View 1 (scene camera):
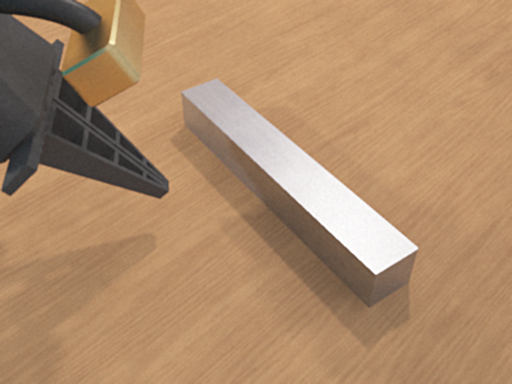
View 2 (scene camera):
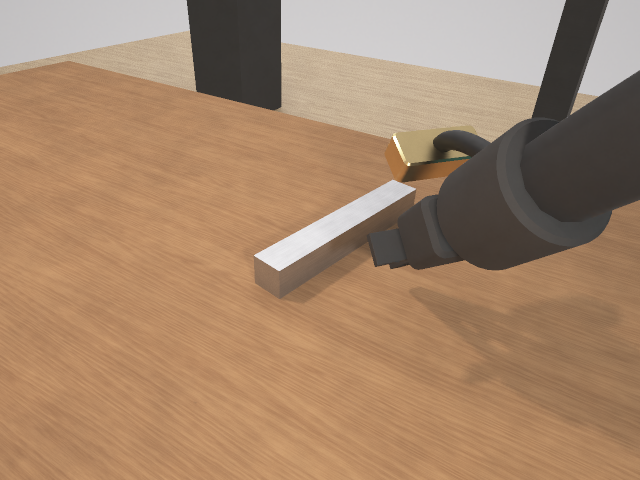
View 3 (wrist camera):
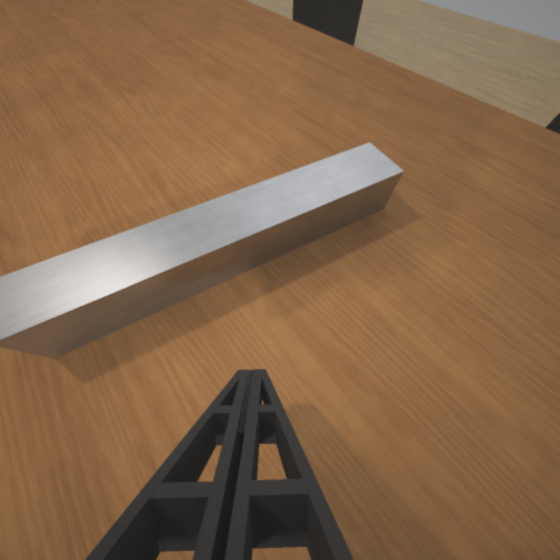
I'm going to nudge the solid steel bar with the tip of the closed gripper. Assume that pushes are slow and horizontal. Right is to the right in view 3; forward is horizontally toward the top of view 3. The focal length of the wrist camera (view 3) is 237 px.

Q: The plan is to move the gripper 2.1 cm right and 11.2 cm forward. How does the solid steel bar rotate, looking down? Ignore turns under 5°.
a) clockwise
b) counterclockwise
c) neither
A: b

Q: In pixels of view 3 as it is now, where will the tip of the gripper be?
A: (297, 183)

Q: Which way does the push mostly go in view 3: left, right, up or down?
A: up
